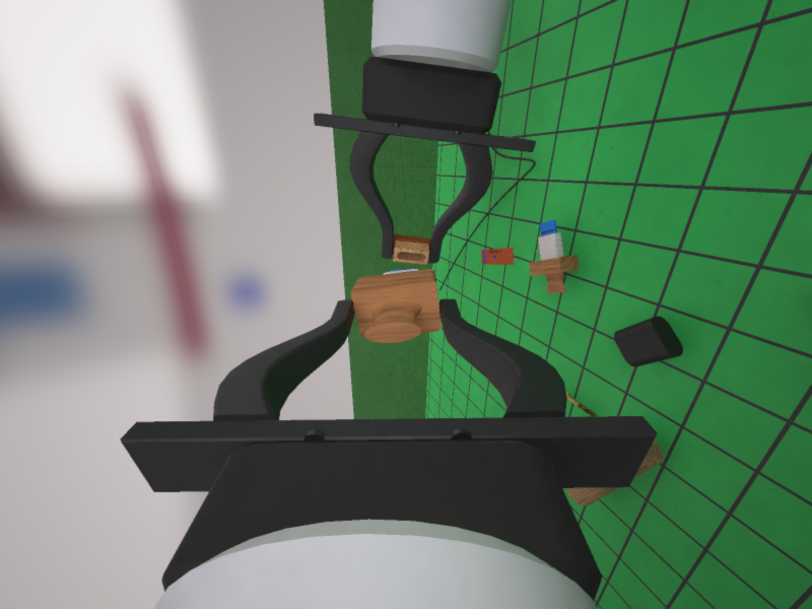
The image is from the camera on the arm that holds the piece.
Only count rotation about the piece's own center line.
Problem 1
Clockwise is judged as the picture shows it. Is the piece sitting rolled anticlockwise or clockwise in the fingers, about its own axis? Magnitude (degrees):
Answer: Anticlockwise, 8 deg

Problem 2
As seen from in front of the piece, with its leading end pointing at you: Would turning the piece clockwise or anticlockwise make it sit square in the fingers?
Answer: Anticlockwise
